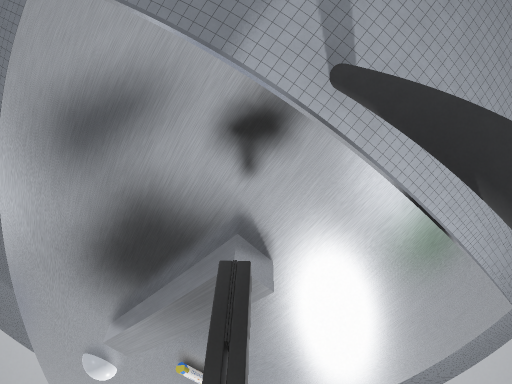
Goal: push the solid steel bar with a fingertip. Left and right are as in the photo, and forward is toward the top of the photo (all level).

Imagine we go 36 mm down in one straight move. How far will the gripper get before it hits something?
All the way
